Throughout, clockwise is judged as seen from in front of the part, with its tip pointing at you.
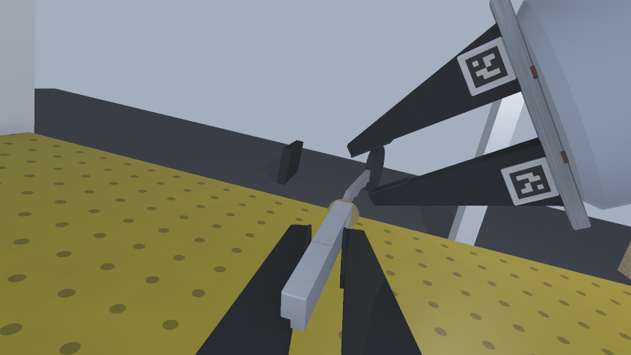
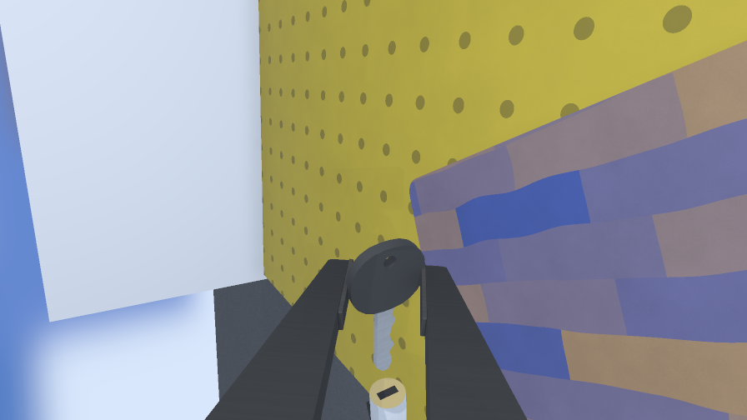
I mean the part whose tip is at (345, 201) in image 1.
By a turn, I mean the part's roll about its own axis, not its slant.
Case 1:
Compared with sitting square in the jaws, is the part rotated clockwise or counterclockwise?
Clockwise

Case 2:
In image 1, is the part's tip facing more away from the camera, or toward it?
Toward

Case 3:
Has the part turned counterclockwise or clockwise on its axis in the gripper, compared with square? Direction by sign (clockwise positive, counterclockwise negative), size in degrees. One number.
+31
